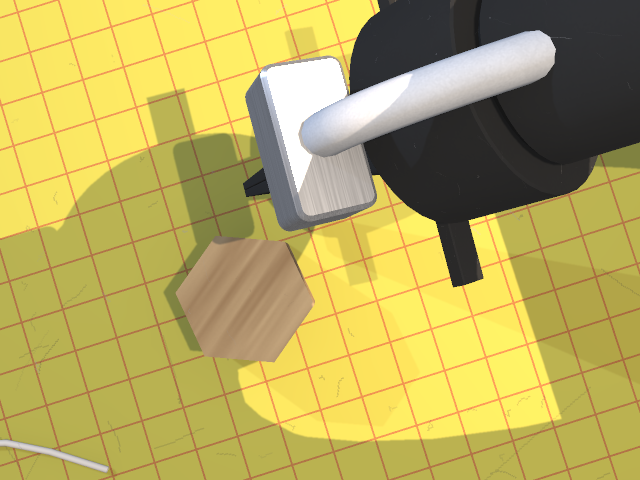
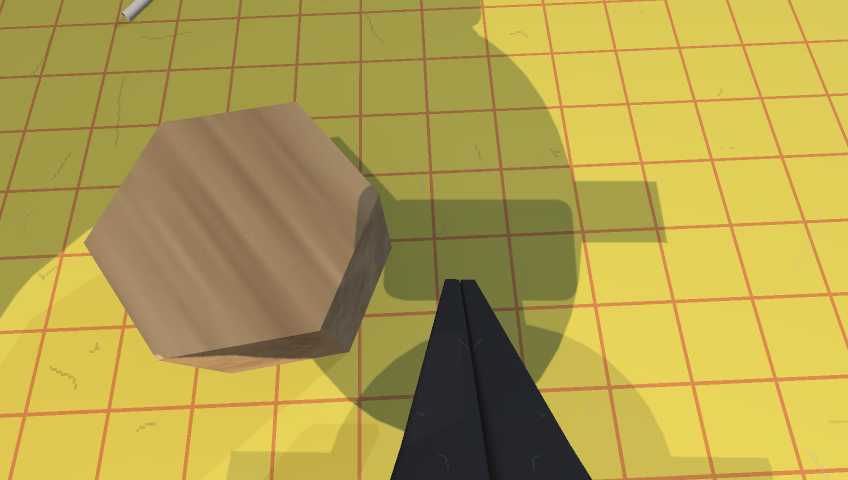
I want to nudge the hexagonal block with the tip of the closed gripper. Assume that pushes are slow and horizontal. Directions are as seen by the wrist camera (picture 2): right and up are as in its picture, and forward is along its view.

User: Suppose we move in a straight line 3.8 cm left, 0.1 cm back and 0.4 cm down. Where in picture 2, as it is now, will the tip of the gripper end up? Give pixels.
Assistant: [292, 327]

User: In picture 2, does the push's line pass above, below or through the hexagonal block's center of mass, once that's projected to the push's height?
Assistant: Below it

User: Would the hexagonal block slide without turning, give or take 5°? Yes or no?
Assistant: No
